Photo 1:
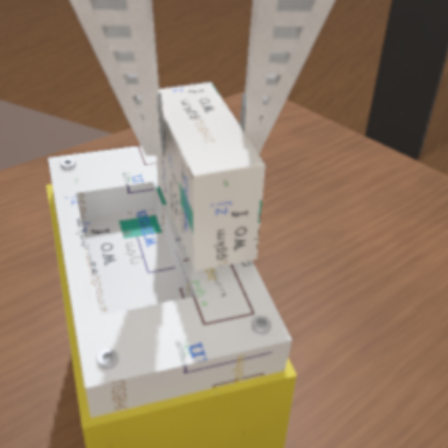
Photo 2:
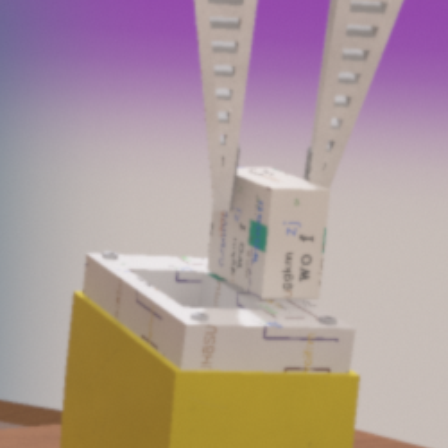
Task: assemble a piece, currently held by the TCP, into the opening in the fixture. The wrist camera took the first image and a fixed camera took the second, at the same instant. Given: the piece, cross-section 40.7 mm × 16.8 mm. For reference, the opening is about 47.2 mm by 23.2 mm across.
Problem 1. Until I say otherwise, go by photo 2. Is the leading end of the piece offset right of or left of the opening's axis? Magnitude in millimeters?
18.3 mm right

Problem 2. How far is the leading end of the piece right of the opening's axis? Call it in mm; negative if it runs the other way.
18.3

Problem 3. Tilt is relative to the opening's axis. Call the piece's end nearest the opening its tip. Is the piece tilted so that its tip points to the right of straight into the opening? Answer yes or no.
yes

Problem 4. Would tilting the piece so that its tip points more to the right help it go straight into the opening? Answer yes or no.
no

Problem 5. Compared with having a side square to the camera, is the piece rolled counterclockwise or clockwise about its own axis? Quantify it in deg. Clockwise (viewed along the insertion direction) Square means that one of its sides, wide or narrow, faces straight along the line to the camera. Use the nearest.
24 degrees counterclockwise

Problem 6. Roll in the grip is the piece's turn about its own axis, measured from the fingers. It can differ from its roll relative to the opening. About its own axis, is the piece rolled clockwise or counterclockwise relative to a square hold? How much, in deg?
17 degrees counterclockwise

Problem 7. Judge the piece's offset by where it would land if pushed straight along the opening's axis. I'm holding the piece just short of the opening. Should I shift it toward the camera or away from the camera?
I should shift it toward the camera.

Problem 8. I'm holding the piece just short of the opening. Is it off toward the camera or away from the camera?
It's off away from the camera.
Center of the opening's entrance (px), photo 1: x=130, y=239
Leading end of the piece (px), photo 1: x=203, y=216
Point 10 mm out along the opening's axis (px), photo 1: x=128, y=211
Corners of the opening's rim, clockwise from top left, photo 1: x=75, y=192, x=153, y=181, x=196, y=296, x=100, y=315
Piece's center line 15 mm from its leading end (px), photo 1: x=203, y=172
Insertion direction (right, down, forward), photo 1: [-0.05, 0.75, 0.66]
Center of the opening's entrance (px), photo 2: x=193, y=288
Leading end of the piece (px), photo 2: x=261, y=284
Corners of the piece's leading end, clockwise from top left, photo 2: x=206, y=270, x=260, y=270, x=319, y=299, x=261, y=299
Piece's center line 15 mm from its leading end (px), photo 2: x=266, y=230
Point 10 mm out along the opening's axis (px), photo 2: x=197, y=252
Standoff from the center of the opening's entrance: 1.2 mm
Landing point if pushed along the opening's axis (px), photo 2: x=260, y=288
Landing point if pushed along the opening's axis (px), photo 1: x=202, y=219

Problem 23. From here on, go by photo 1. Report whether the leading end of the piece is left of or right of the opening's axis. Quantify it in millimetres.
19.8 mm right

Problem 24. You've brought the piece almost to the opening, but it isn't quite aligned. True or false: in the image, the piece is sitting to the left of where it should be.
False

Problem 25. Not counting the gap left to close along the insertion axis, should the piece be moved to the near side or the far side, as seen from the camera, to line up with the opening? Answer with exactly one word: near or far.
near
